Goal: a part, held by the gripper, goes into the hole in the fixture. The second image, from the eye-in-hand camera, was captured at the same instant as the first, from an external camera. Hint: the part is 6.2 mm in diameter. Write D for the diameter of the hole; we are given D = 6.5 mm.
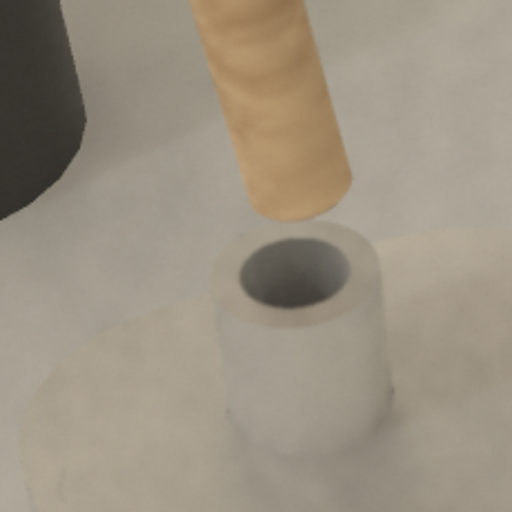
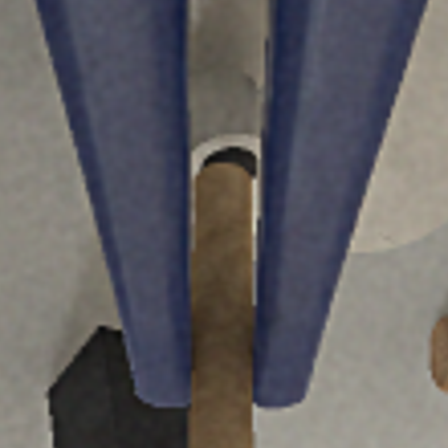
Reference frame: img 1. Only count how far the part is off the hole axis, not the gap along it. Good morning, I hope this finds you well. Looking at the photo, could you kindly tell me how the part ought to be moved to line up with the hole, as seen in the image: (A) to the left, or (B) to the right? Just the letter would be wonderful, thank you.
A
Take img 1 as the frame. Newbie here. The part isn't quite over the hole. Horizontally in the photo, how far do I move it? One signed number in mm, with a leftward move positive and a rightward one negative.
+1.0 mm
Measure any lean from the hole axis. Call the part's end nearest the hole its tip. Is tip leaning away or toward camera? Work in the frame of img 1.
toward
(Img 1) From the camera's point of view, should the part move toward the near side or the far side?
Toward the near side.
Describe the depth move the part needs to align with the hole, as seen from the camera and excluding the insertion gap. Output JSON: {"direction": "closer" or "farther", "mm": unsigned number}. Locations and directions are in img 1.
{"direction": "closer", "mm": 2.5}
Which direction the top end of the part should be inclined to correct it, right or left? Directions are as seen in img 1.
It should be inclined to the right.
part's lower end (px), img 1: [303, 195]
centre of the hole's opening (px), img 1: [294, 272]
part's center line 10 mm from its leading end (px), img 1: [261, 51]
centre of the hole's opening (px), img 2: [229, 169]
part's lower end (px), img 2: [222, 179]
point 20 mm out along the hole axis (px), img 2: [259, 315]
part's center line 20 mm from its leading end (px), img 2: [222, 338]
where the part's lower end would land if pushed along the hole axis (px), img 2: [217, 154]
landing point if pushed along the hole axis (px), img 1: [308, 244]
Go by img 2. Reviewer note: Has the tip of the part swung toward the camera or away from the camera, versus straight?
The tip has swung 2° toward the camera.
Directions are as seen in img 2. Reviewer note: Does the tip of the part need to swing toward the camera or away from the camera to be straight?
The tip needs to swing 2° away from the camera.
